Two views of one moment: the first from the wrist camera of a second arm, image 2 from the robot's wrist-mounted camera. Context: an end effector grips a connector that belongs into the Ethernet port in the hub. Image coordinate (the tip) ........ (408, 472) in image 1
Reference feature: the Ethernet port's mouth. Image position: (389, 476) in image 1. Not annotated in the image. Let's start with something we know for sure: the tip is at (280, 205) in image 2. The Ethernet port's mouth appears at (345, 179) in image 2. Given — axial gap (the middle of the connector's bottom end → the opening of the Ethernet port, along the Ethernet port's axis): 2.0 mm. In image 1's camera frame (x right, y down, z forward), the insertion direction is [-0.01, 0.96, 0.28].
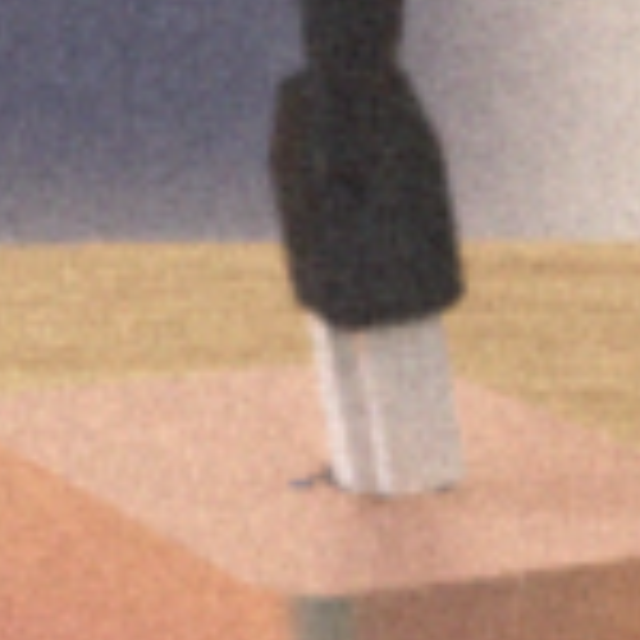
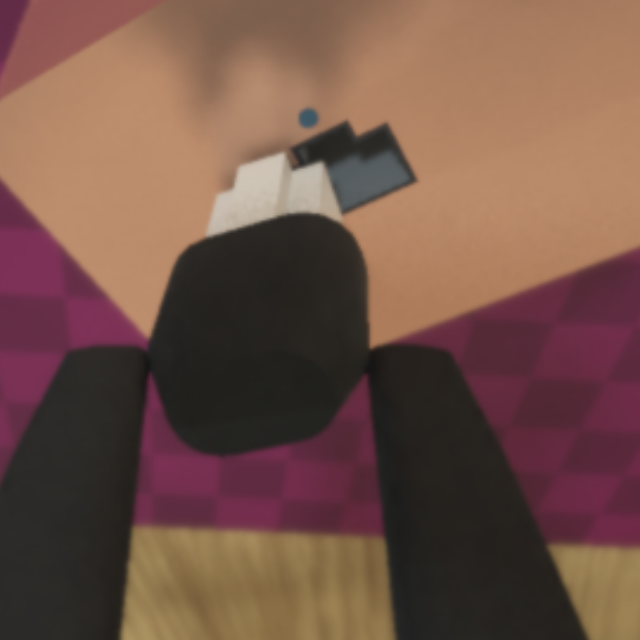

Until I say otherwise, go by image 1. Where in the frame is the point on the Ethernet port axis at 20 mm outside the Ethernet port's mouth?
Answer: (392, 244)
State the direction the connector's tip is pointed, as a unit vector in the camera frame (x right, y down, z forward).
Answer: [0.16, 0.92, 0.35]
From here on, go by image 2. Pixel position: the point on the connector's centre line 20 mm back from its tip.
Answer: (263, 309)
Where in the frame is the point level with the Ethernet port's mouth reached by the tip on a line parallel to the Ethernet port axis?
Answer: (279, 193)
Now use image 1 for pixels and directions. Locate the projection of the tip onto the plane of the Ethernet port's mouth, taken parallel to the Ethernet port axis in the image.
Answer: (407, 496)
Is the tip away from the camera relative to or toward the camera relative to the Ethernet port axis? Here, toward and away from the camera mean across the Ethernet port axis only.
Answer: toward
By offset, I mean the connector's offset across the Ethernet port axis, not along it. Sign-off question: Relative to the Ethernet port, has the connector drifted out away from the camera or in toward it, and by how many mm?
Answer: In toward the camera, 7 mm
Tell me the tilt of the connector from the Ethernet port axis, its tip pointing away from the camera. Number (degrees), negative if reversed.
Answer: 5
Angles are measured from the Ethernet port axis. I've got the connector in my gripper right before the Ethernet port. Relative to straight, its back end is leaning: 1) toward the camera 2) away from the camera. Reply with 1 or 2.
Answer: 1
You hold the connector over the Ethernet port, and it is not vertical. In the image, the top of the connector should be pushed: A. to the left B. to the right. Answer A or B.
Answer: B
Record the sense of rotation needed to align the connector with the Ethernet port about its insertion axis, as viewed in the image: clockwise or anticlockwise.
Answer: anticlockwise
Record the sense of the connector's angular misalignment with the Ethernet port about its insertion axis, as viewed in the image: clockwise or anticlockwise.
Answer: clockwise
